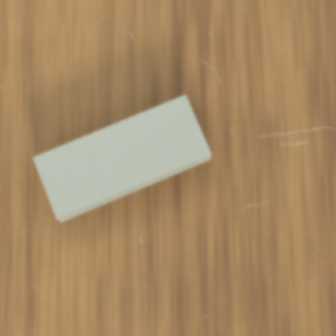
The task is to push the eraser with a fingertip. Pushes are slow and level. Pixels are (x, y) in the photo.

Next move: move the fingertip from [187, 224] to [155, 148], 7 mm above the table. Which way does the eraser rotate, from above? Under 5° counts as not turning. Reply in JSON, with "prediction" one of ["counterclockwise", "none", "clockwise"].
{"prediction": "counterclockwise"}
